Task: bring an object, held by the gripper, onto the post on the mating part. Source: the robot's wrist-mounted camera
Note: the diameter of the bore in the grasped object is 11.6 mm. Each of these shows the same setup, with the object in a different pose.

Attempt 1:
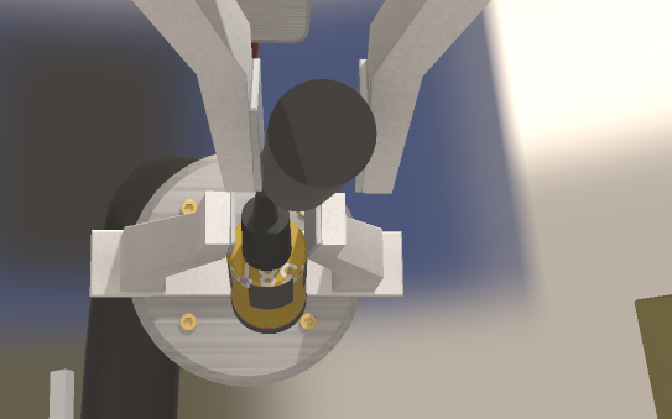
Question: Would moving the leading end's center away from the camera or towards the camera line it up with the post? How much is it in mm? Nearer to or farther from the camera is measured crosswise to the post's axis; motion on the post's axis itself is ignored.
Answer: towards, 1 mm
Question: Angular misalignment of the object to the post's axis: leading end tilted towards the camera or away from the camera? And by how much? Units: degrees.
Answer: away, 26 deg
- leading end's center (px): [298, 173]
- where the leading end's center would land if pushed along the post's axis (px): [297, 187]
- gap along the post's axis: 5 mm

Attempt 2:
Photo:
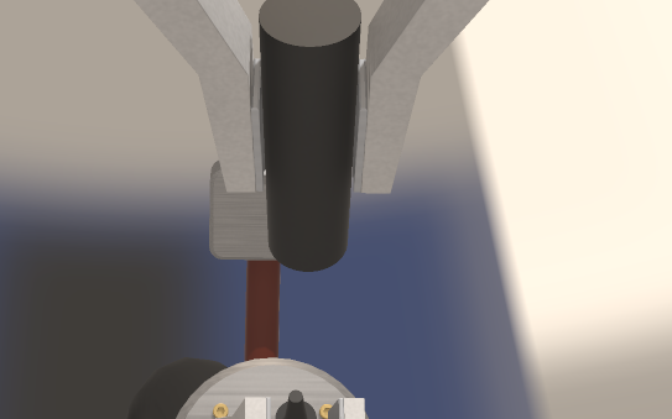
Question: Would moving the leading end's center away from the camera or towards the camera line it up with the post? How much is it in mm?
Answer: towards, 1 mm
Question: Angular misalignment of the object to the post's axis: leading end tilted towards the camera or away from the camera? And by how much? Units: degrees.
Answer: 0 deg
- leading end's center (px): [308, 241]
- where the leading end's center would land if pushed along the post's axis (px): [306, 393]
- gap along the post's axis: 50 mm

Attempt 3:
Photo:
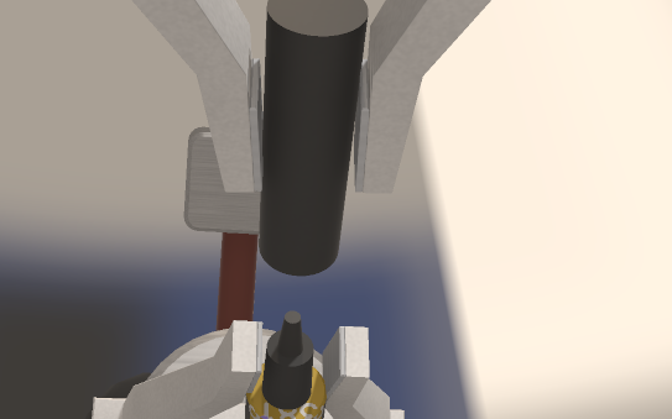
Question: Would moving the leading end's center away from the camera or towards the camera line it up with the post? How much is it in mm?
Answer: 0 mm
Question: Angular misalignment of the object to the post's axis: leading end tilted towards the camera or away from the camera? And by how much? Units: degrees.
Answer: 0 deg
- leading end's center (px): [298, 247]
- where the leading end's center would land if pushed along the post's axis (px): [292, 318]
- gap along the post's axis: 19 mm

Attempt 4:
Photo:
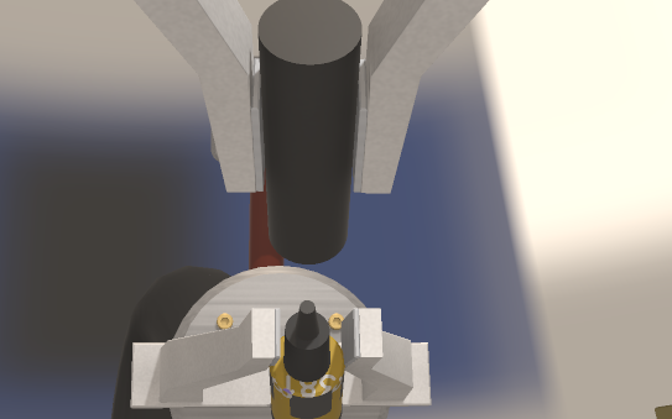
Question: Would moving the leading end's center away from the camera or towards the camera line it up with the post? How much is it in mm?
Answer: 0 mm
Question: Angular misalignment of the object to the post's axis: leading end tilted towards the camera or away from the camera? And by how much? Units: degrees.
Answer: 0 deg
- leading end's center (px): [308, 232]
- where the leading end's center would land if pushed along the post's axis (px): [307, 306]
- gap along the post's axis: 26 mm

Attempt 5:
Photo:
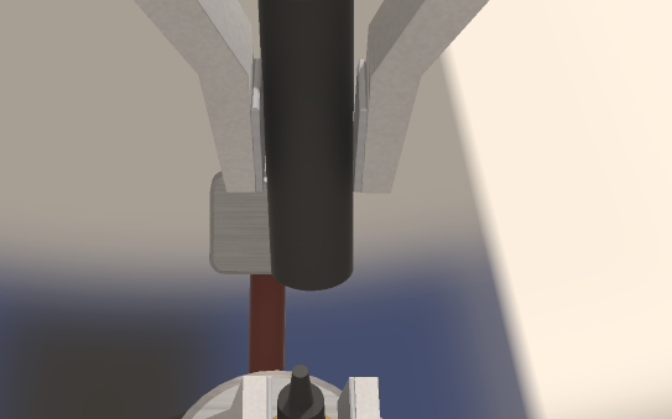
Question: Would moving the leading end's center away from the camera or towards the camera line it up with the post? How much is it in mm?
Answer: 0 mm
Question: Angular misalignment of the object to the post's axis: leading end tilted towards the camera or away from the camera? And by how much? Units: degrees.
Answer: towards, 15 deg
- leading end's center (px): [312, 269]
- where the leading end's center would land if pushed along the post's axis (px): [312, 372]
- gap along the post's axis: 28 mm
